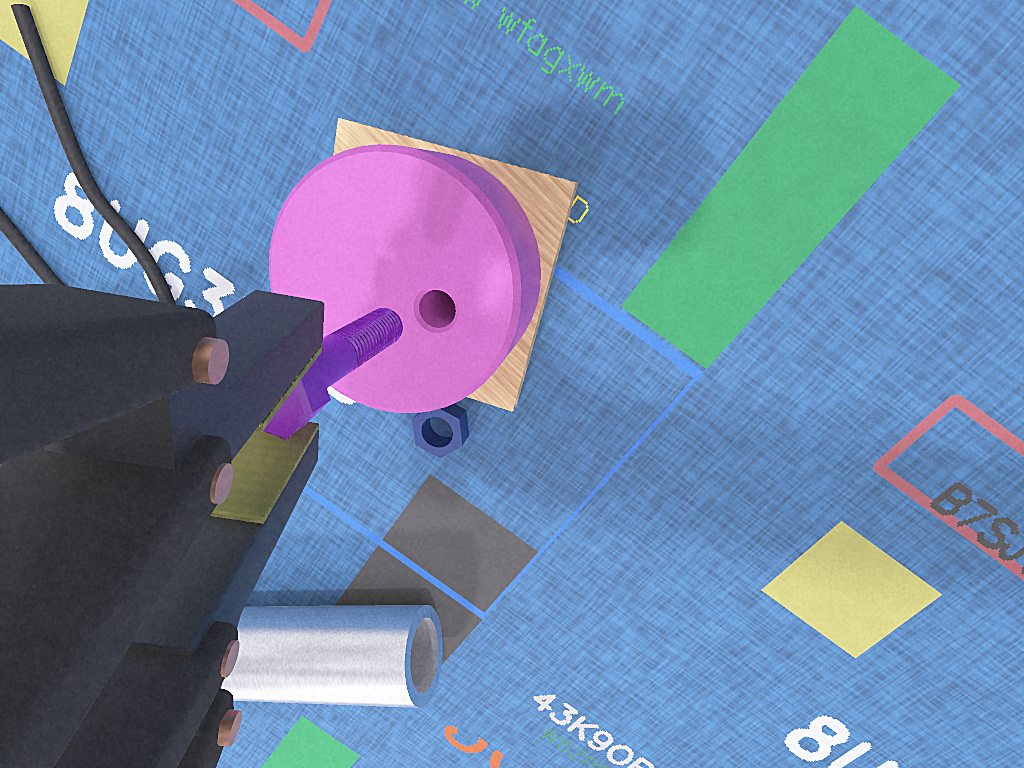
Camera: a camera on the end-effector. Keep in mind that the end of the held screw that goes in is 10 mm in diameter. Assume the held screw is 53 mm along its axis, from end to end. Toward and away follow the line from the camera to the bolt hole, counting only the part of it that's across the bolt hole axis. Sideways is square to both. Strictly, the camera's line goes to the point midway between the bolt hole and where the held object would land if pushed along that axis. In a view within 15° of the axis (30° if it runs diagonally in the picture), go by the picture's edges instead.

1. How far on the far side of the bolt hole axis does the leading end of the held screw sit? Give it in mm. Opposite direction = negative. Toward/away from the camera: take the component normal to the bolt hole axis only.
6.8
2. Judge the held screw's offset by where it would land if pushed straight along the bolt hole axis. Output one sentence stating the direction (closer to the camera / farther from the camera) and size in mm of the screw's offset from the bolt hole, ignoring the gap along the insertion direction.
The screw is 6.8 mm farther from the camera.
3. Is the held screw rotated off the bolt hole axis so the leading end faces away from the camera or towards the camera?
towards
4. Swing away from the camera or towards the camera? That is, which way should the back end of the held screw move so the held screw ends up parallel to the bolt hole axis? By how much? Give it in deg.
2° towards
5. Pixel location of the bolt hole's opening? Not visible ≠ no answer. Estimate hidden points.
(435, 309)
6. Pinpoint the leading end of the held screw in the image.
(386, 325)
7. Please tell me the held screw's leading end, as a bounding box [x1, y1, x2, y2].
[369, 307, 403, 342]
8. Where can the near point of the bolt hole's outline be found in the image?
(451, 300)
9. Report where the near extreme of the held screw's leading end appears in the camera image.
(400, 317)
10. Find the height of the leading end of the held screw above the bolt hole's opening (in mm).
18.8
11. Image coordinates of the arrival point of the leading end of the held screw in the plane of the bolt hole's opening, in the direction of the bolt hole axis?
(412, 311)
